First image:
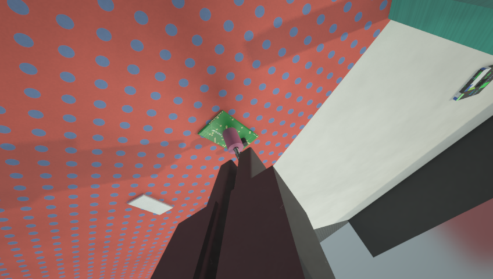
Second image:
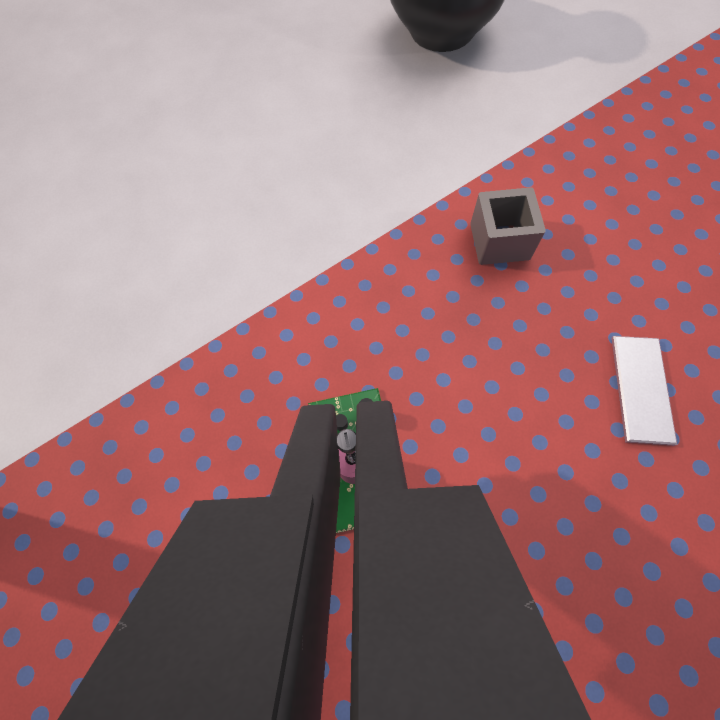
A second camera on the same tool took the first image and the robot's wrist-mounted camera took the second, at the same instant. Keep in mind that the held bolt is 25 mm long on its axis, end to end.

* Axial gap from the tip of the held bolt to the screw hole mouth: 0.2 mm
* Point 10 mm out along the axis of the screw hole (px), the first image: [240, 159]
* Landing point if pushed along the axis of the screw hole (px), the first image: [235, 148]
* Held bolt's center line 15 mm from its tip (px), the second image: [349, 447]
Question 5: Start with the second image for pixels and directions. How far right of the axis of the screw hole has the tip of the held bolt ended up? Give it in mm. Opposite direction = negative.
0.3
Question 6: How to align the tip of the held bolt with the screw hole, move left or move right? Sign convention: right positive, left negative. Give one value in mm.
-0.3
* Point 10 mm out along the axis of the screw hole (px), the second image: [349, 451]
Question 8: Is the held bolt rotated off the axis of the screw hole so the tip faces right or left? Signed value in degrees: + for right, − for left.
0
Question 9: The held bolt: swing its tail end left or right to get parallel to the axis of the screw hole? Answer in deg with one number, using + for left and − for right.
0
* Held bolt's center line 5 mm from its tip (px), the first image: [237, 154]
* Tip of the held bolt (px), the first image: [235, 149]
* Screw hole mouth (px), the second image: [351, 458]
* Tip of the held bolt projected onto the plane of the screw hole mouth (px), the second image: [352, 457]
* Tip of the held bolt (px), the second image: [352, 457]
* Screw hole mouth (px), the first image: [235, 148]
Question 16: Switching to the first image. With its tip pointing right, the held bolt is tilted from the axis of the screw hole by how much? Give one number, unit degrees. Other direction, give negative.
0
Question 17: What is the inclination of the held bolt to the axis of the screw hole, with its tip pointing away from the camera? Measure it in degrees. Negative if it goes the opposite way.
0
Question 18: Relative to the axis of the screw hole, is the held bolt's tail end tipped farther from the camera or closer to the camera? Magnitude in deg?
0 degrees
